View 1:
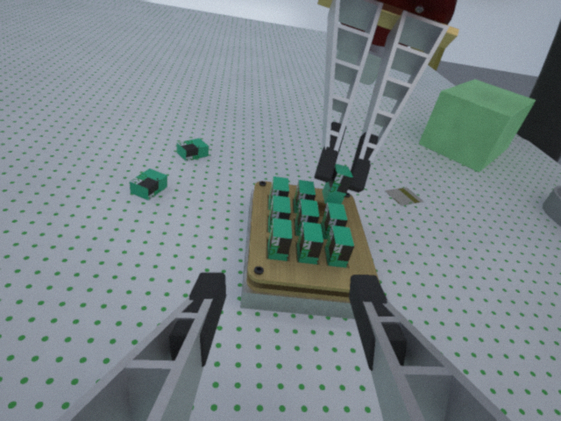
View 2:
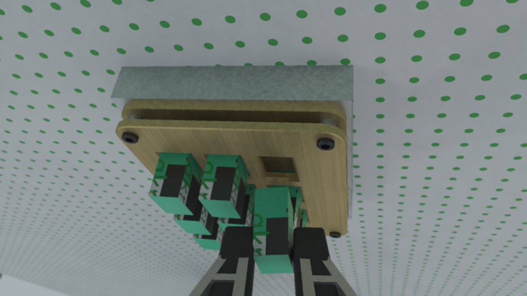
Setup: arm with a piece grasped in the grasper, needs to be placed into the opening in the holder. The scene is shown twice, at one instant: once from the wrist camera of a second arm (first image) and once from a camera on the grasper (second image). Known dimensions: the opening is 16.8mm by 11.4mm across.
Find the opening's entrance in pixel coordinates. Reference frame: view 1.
(326, 209)
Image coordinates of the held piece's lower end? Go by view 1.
(330, 199)
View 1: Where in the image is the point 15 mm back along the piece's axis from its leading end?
(339, 179)
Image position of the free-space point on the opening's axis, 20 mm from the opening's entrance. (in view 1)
(334, 184)
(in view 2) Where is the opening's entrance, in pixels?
(277, 169)
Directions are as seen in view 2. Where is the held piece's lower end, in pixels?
(274, 199)
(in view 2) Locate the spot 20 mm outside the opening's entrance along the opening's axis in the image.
(270, 226)
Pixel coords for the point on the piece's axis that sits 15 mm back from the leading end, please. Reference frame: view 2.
(274, 242)
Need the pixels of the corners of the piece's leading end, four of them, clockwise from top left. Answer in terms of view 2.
(255, 188), (287, 186), (292, 209), (262, 210)
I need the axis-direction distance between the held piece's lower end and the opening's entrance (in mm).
9.8
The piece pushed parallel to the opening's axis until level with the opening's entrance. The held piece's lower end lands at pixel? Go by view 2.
(278, 172)
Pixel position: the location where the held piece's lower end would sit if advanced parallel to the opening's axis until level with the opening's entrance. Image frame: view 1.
(327, 211)
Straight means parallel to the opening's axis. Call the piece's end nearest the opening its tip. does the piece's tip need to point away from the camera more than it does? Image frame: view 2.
no
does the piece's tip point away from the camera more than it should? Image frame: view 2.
yes
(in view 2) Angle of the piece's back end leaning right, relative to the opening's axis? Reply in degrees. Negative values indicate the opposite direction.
6
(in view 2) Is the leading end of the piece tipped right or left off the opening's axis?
Left
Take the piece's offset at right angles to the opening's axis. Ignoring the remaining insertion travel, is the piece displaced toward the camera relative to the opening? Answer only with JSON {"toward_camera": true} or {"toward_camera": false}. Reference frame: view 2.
{"toward_camera": false}
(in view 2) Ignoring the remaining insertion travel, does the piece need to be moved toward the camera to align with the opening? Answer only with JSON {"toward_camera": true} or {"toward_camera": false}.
{"toward_camera": true}
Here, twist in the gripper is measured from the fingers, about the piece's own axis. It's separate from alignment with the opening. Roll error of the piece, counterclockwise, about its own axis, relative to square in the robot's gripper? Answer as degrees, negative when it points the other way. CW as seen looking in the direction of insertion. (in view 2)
8
